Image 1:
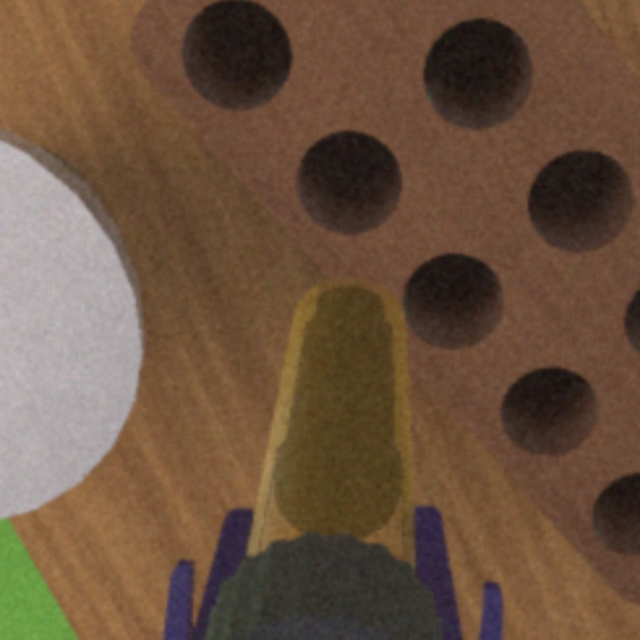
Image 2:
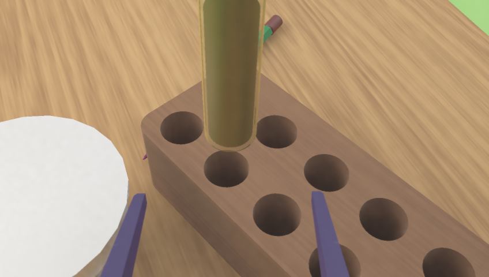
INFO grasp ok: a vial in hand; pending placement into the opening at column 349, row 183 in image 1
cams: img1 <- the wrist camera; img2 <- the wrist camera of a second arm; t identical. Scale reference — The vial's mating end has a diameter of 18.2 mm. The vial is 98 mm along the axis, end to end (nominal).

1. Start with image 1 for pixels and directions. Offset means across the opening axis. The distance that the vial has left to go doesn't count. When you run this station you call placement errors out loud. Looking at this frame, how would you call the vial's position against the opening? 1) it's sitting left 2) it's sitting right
2
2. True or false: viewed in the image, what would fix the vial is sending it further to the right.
False
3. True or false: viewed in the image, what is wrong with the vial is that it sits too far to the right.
True
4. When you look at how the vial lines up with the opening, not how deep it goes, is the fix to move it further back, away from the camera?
No
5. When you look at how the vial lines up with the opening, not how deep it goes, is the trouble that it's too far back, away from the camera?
Yes
